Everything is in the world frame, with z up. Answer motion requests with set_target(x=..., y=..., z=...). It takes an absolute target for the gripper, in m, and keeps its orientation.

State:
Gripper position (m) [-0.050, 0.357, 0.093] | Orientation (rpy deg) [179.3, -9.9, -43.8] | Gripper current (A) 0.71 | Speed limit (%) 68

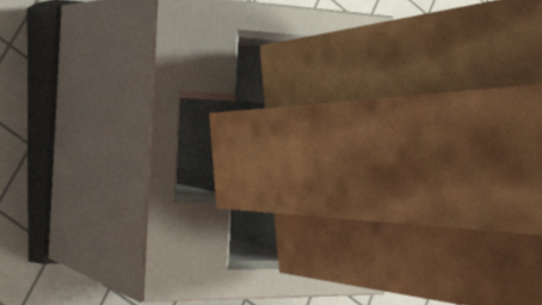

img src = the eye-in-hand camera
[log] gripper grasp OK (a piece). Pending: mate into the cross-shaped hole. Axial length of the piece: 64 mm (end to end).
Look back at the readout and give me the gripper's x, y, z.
[-0.050, 0.357, 0.093]
